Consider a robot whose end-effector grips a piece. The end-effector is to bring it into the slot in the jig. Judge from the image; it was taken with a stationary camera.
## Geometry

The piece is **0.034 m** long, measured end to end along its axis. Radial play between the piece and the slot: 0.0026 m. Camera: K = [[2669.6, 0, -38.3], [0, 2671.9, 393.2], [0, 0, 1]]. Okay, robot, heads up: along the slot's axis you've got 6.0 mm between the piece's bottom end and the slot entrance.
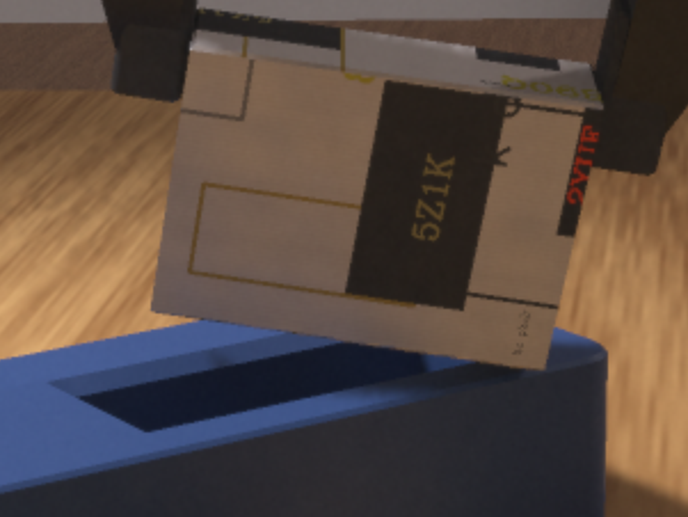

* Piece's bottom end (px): [345, 317]
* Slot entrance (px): [294, 364]
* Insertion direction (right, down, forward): [0.05, 0.95, 0.30]
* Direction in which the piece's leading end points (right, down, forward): [-0.11, 0.89, 0.45]
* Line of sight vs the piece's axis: 66°
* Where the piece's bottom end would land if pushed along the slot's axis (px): [346, 364]
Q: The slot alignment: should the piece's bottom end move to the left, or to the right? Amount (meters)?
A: Left, 0.006 m
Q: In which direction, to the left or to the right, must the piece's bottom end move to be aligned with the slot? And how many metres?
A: Left, 0.006 m
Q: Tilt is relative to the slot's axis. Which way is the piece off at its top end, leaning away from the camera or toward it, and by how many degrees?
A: Toward the camera, 8°
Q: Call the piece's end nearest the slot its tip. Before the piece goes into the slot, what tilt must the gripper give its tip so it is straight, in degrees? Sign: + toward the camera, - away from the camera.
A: +8°
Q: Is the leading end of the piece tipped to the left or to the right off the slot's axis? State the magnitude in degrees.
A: Left, 10°
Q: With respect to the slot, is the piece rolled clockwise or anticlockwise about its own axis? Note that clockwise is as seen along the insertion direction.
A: Clockwise
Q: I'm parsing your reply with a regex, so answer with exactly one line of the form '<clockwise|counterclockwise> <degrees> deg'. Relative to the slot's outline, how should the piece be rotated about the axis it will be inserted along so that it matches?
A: counterclockwise 34 deg
